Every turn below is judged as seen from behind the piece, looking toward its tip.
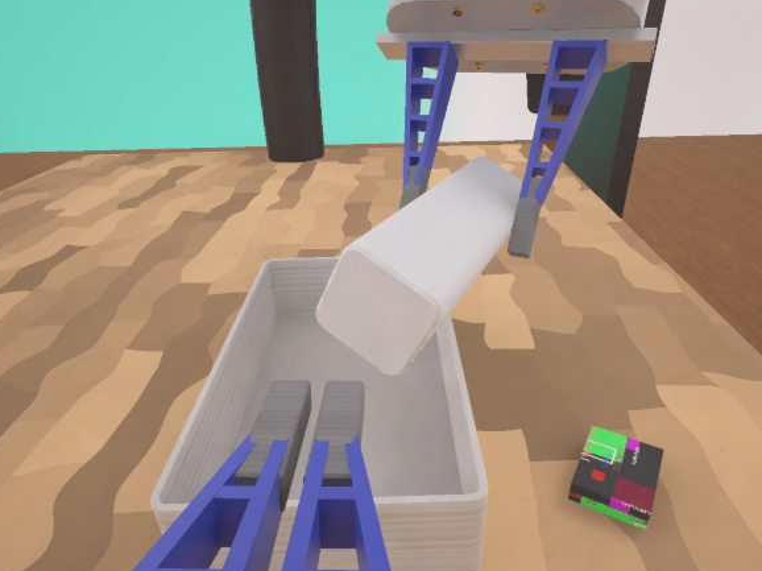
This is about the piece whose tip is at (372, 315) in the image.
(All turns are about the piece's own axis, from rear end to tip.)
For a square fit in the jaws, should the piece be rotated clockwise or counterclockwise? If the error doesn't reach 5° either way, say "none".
Clockwise

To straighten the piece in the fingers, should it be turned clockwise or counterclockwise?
Clockwise
